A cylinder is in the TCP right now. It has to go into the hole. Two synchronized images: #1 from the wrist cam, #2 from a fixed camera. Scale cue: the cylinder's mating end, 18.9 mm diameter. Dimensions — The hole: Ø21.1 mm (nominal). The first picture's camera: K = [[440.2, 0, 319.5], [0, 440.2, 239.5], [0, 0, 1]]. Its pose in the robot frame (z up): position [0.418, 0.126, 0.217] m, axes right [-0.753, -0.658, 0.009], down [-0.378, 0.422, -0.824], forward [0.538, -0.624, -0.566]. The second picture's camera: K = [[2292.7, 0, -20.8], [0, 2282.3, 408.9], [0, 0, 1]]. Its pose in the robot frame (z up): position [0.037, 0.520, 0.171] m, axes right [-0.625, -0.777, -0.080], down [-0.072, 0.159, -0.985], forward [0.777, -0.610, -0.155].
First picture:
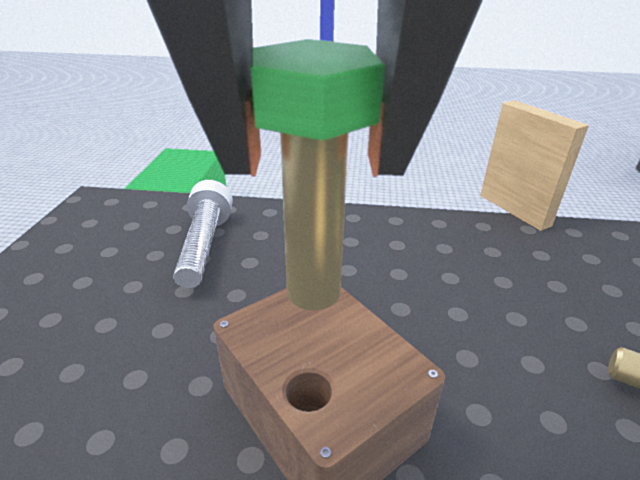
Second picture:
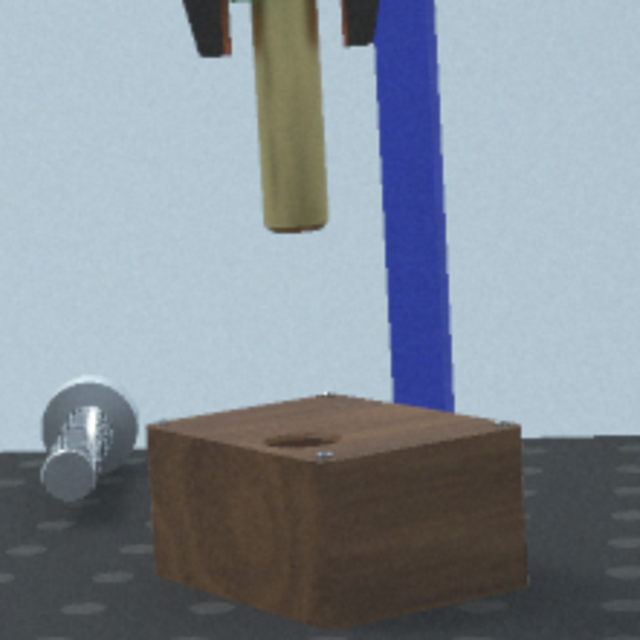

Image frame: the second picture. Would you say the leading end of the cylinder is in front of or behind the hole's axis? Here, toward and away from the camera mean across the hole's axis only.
In front
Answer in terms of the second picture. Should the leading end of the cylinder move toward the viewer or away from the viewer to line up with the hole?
Away
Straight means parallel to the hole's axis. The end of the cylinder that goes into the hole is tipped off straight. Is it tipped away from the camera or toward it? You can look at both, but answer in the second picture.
away
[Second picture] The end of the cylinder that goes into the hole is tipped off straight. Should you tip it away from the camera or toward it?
toward
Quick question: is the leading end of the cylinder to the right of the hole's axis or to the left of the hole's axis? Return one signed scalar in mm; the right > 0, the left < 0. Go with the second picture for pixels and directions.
+1.9
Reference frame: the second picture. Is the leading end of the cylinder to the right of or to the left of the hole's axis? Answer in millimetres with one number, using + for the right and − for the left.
+1.9
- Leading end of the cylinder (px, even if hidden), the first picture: [313, 295]
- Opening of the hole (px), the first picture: [308, 389]
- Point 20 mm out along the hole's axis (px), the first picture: [308, 359]
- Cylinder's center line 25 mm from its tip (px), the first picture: [313, 238]
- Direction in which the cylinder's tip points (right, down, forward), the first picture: [-0.01, 0.80, 0.60]
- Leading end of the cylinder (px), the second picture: [296, 229]
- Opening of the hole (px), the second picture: [302, 440]
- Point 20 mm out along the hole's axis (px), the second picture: [298, 373]
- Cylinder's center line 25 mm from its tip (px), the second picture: [291, 143]
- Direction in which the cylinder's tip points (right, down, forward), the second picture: [0.08, 0.98, 0.19]
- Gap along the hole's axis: 63.3 mm
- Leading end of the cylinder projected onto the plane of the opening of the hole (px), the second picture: [309, 444]
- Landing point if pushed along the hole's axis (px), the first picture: [313, 404]
